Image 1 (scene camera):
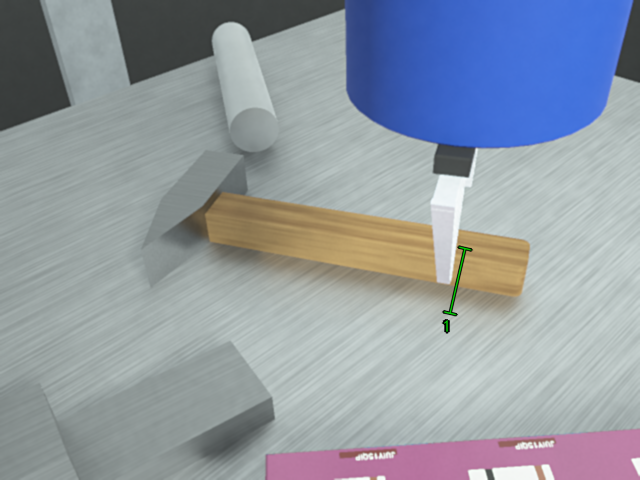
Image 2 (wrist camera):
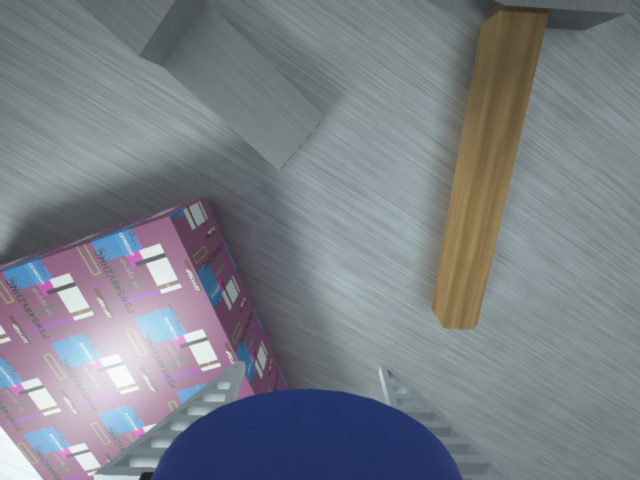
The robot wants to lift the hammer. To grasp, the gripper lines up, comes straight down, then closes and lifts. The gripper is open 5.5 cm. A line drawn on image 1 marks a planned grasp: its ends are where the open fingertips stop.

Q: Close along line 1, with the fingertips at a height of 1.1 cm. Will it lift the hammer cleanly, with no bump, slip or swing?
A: No.

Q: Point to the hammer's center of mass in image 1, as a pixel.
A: [213, 208]
